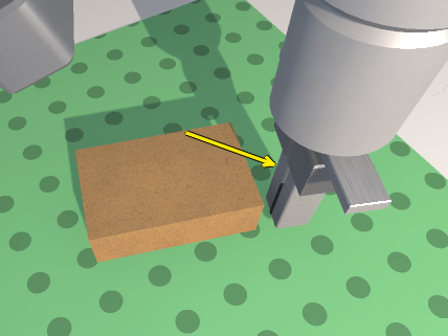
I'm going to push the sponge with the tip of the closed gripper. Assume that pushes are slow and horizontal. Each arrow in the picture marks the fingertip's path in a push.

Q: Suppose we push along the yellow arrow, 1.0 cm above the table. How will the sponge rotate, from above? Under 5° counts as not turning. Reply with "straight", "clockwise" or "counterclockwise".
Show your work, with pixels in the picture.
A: The push goes from [186, 133] to [273, 164].
In the picture, it goes mostly right.
The center of mass is at [166, 190].
The push's line passes above the center of mass.
Pushing right, above the center of mass, turns it clockwise.
Answer: clockwise
